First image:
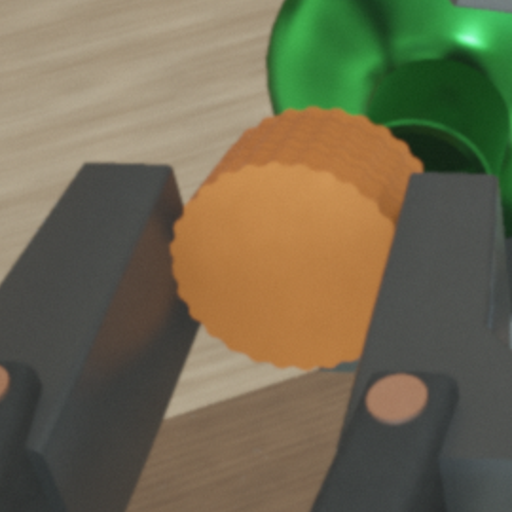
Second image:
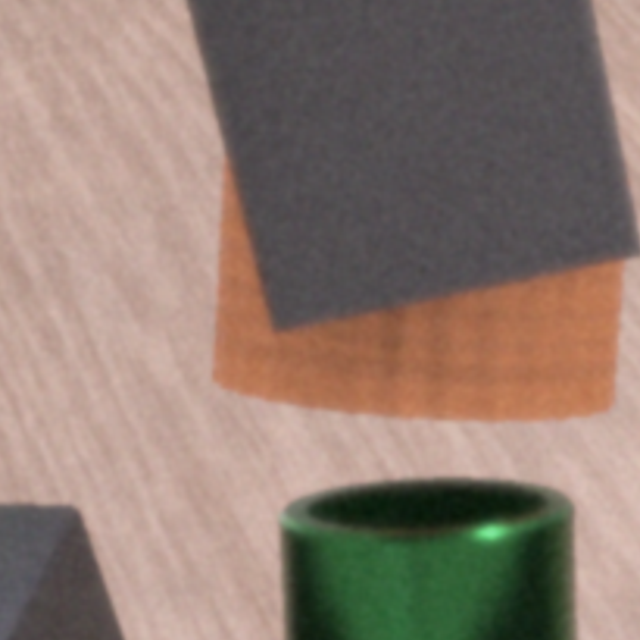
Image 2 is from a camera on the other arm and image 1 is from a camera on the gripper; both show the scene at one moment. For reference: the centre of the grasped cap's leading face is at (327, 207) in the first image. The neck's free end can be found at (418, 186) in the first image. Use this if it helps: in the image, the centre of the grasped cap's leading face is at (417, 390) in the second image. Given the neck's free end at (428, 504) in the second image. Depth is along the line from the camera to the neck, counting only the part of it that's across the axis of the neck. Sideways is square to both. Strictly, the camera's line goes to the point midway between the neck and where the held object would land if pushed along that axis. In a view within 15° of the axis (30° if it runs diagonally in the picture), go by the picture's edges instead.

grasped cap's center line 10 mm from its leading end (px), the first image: (300, 253)
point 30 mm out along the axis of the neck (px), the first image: (358, 361)
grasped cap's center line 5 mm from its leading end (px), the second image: (423, 305)
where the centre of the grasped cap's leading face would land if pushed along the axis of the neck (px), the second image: (421, 475)
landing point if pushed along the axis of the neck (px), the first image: (338, 182)
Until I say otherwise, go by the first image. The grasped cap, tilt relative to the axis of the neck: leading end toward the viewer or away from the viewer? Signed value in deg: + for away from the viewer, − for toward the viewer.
+5
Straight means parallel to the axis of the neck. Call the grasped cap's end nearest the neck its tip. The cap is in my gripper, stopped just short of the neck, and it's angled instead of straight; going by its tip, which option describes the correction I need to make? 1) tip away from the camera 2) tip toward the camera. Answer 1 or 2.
2
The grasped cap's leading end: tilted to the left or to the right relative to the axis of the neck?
right
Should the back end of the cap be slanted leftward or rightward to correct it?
It should be slanted rightward.
